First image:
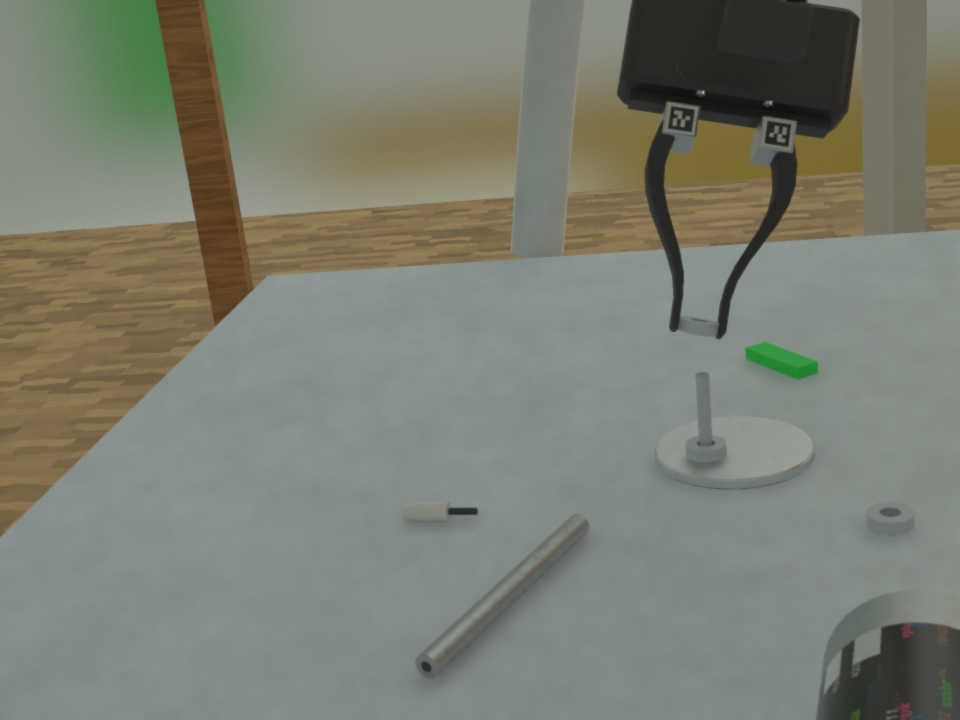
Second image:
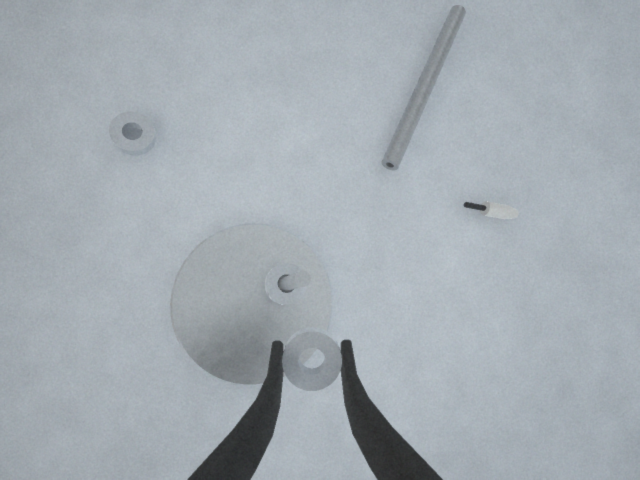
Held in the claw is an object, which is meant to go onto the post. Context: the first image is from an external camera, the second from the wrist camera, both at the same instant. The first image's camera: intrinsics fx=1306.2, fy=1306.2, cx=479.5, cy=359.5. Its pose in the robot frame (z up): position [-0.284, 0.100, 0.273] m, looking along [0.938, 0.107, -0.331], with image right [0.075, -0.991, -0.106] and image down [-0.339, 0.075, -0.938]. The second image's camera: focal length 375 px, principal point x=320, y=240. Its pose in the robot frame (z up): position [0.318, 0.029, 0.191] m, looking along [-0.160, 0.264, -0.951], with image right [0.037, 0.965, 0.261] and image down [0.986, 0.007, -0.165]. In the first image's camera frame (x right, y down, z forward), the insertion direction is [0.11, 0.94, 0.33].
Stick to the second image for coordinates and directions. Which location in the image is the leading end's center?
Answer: x=312, y=355
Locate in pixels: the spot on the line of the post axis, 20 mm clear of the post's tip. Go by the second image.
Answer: x=315, y=274
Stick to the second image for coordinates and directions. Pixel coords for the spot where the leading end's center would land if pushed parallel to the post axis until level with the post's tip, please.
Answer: x=304, y=351
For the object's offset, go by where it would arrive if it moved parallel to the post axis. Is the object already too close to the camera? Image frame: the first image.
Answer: No
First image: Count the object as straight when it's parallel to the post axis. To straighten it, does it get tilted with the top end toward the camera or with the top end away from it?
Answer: Top toward
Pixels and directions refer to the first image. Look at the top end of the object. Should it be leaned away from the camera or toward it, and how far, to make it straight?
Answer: Toward the camera, 11 degrees
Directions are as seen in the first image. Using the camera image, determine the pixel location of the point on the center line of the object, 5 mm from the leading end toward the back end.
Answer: x=698, y=322
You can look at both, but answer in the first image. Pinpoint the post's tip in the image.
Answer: x=702, y=374
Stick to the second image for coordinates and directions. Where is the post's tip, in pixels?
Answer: x=303, y=278
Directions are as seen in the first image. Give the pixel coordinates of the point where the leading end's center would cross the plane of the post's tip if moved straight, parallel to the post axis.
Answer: x=698, y=355
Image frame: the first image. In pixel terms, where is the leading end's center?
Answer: x=696, y=332
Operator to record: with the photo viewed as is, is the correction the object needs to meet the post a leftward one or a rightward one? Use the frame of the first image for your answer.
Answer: Rightward
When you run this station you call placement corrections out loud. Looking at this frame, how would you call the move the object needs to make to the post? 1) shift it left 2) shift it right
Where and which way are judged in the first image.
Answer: 2
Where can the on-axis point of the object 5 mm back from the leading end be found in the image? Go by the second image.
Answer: x=312, y=360
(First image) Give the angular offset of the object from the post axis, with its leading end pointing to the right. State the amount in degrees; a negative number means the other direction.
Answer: -13
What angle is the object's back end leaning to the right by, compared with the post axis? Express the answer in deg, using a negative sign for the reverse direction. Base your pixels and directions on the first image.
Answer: 13
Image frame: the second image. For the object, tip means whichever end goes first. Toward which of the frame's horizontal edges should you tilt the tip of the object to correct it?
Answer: Toward the bottom edge
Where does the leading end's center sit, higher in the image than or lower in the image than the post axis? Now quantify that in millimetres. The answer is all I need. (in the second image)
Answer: Lower, 27.5 mm
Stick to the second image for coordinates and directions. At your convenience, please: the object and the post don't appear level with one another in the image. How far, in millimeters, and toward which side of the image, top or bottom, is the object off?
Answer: Toward the bottom, 27.5 mm
